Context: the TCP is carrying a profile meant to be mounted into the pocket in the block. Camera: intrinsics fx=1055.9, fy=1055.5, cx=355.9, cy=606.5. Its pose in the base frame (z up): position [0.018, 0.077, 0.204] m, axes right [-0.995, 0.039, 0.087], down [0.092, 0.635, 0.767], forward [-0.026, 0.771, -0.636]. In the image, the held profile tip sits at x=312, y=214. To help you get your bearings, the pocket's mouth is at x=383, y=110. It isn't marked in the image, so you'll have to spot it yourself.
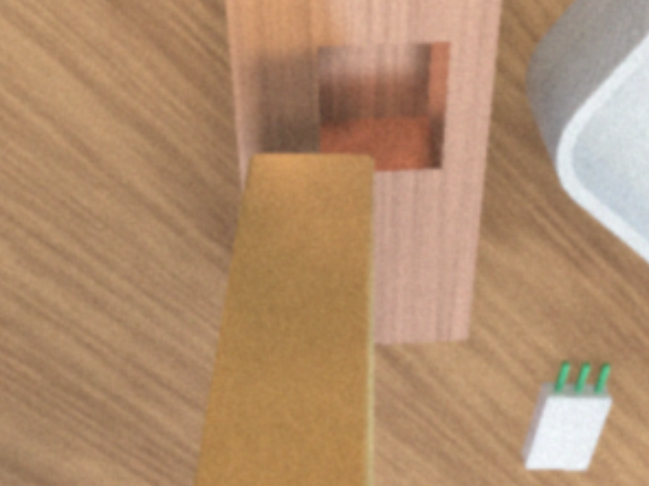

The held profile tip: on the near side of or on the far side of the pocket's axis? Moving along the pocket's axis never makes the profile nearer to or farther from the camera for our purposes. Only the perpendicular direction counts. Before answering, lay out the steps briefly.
Tip at x=312, y=214, pocket at x=383, y=110
Gap along the axis ≈ 19.3 mm
Pushed straight in, it lands at x=306, y=155
Its miss has a component of 29.7 px to the far side
Scale that way ≈ 5.64 px/mm
Offset = 29.7 / 5.64 = 5.3 mm
Final answer: far side

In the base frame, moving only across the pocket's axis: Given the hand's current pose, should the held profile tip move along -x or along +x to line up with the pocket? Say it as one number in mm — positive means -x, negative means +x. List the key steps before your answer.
Move right ≈ 14.4 mm, along [-0.99, -0.11, 0.00]
Move to the far side ≈ -5.3 mm, along [-0.11, 0.99, 0.00]
x: 14.4 × -0.99 + -5.3 × -0.11 = -13.7 mm
Final answer: 13.7

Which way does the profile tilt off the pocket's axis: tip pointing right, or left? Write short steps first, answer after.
Tip at x=312, y=214
50 mm back along its center line: x=297, y=404
If it were straight, that would be at x=335, y=411
The difference has a component of 35.2 px left
At about 7.47 px/mm, that's 35.2 / 7.47 = 4.7 mm
Its rear end leans asin(4.7 / 50) = 5° that way, so its tip points right
Final answer: right

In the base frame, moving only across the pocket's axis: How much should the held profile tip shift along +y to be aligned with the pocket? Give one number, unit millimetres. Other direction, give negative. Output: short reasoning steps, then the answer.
Move right ≈ 14.4 mm, along [-0.99, -0.11, 0.00]
Move to the far side ≈ -5.3 mm, along [-0.11, 0.99, 0.00]
y: 14.4 × -0.11 + -5.3 × 0.99 = -6.8 mm
Final answer: -6.8

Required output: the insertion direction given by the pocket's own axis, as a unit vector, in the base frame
[0.00, 0.00, -1.00]

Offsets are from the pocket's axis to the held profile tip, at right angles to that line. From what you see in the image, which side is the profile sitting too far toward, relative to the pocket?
The left

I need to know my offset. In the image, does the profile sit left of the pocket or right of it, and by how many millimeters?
Left of it, 14.4 mm

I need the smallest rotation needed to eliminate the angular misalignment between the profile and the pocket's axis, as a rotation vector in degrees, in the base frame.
[-2, -6, 0]

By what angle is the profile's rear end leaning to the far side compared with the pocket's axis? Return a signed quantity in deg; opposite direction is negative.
-2

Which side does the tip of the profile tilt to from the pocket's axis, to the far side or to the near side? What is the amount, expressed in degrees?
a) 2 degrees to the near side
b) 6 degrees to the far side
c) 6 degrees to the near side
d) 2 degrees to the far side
d

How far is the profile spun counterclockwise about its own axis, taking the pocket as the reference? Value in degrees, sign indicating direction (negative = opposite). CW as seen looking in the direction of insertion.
0
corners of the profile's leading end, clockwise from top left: x=247, y=153, x=374, y=154, x=373, y=269, x=256, y=268
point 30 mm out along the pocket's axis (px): x=403, y=202
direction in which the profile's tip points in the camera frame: [0.01, -0.75, 0.66]
